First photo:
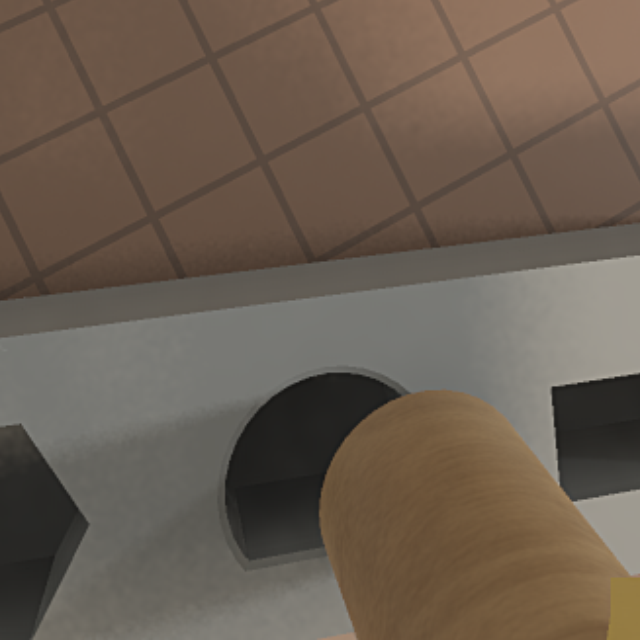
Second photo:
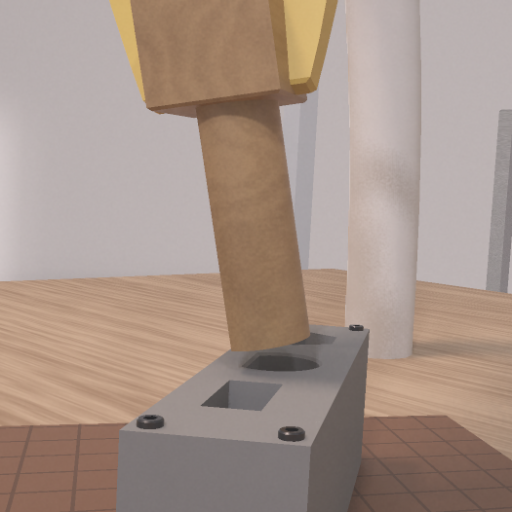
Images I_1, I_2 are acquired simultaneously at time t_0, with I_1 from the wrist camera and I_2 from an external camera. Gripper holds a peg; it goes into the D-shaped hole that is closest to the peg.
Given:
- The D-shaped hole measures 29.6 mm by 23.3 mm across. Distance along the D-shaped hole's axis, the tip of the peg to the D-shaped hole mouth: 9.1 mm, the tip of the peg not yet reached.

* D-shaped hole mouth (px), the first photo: [333, 483]
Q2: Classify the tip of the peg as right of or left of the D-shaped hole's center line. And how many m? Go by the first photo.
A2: Right, 0.0117 m
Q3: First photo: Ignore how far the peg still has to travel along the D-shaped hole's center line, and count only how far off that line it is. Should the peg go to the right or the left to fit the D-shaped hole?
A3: It should go to the left.
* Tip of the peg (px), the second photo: [266, 340]
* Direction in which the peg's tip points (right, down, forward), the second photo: [0.13, 0.99, 0.11]
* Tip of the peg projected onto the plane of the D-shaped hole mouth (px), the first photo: [415, 482]
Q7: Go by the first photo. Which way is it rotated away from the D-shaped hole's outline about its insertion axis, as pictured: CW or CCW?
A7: CW
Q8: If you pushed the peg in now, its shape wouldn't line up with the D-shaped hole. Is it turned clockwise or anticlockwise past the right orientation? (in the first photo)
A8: It's turned clockwise past it.
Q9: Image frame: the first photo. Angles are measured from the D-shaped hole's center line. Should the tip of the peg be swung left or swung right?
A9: It should be swung right.
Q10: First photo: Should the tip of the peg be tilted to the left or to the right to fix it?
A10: The tip should be tilted to the right.
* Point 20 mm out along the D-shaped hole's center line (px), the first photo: [351, 518]
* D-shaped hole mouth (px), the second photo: [276, 361]
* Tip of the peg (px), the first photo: [427, 497]
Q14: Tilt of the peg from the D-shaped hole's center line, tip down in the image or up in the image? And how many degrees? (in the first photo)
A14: Up, 10°
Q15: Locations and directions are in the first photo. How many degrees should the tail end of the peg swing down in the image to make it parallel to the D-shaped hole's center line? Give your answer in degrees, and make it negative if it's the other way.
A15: -10
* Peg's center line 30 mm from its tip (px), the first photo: [487, 605]
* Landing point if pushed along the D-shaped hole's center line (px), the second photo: [264, 367]
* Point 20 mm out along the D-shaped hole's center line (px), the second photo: [279, 303]
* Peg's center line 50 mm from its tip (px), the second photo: [244, 189]
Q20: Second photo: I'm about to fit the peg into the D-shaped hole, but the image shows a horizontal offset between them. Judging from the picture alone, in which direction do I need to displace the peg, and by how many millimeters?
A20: Right, 3.9 mm.
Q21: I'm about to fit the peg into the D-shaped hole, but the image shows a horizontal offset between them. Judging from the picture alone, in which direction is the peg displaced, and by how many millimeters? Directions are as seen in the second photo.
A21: Left, 3.9 mm.
